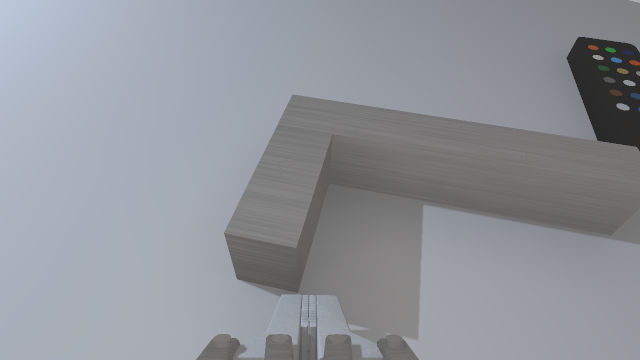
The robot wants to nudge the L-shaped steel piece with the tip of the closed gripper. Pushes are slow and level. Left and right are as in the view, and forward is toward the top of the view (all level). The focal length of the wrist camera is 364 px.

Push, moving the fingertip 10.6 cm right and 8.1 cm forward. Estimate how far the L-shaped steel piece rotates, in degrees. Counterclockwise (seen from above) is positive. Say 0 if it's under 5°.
18

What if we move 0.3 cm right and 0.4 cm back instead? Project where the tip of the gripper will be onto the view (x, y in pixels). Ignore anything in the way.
(318, 328)
